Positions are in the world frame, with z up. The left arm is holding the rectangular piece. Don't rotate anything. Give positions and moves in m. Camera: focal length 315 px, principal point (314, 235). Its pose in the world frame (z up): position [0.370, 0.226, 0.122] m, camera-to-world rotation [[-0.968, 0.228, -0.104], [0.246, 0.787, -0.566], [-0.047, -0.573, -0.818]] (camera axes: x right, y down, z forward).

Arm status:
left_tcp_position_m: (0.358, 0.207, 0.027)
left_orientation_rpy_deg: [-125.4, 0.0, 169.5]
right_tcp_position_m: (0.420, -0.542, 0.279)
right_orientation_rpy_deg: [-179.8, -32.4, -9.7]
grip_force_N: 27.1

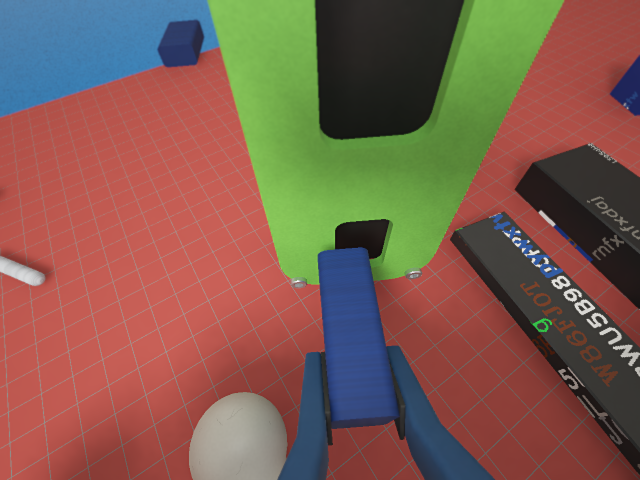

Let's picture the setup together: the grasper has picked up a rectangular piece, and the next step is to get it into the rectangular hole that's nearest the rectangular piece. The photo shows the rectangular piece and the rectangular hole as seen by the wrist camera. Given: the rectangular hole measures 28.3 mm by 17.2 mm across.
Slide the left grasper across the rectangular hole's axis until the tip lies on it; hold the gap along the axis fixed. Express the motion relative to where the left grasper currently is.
(-0.007, 0.001, 0.006)
